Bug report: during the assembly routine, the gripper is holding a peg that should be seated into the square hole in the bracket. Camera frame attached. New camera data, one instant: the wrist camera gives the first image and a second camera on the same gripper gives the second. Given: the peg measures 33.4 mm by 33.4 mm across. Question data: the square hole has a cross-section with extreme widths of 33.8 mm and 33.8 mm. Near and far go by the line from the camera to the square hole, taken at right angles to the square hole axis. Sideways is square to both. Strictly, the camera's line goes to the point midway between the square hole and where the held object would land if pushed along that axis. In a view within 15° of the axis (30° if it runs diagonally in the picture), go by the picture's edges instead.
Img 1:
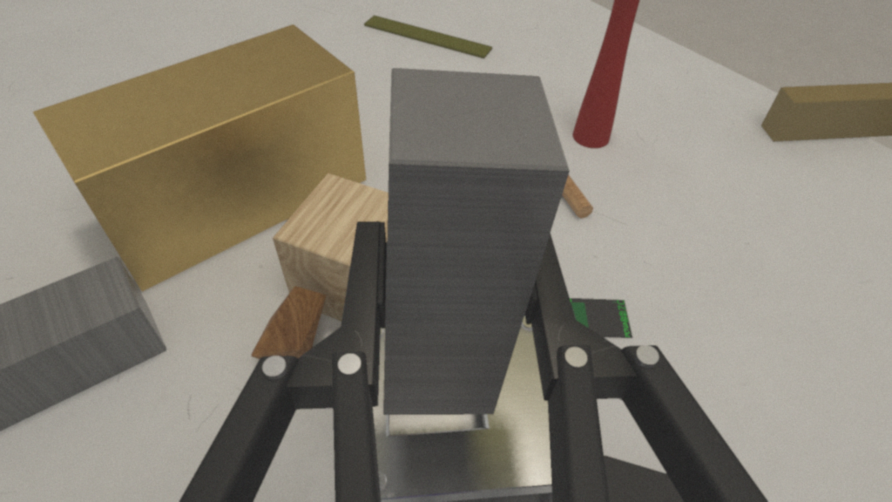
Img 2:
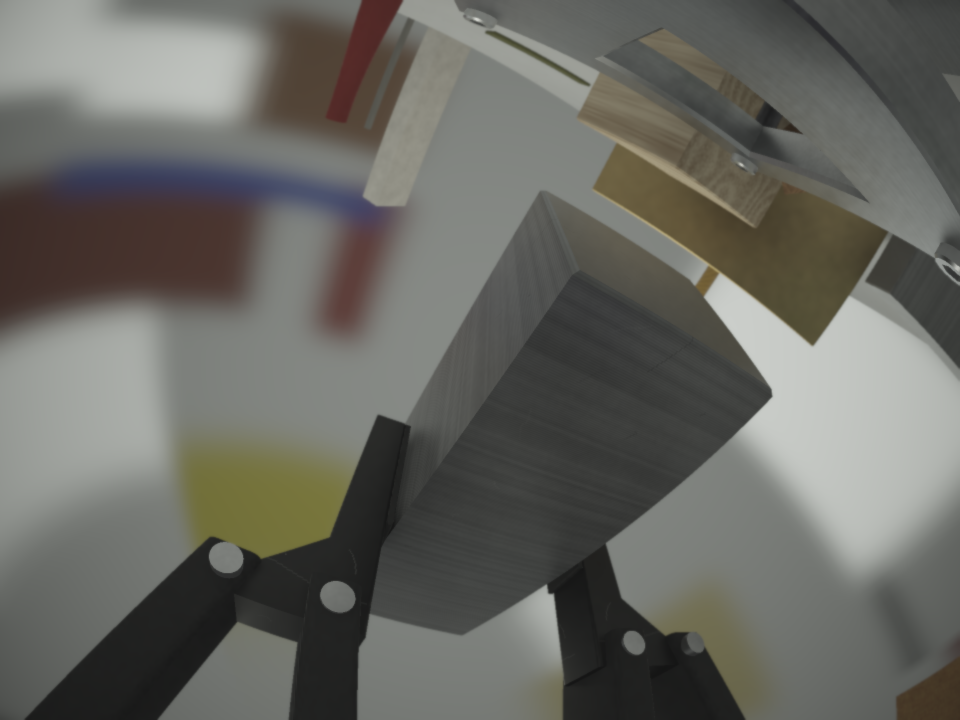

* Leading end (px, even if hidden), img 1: (436, 367)
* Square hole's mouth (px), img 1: (434, 385)
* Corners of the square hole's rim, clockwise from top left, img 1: (386, 348), (474, 343), (486, 426), (388, 433)
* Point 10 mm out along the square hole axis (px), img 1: (434, 372)
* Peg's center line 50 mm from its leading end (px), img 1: (451, 263)
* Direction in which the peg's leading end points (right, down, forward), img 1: [-0.09, 0.69, 0.72]
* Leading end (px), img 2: (653, 275)
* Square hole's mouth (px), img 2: (721, 111)
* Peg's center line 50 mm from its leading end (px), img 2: (487, 480)
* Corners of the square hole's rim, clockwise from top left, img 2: (600, 60), (666, 33), (862, 197), (747, 155)
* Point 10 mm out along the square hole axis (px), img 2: (692, 165)
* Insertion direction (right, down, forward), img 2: [0.39, -0.76, -0.51]
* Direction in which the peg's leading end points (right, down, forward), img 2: [0.46, -0.72, -0.53]
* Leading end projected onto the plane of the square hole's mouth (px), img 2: (746, 114)
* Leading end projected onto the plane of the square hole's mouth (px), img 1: (435, 405)
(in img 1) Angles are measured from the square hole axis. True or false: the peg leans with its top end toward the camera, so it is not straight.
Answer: False
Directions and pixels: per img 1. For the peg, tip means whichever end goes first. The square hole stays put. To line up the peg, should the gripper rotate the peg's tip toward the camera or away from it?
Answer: Rotate the tip 2° away from the camera.
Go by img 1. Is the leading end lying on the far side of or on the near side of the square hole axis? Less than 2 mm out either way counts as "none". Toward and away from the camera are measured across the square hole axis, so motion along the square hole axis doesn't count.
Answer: Near side
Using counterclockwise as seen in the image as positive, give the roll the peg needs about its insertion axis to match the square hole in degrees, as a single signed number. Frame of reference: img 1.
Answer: 2
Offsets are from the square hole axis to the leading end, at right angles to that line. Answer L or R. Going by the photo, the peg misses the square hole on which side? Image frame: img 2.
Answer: R
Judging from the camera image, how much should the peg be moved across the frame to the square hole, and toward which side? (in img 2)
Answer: 3.3 mm toward the left
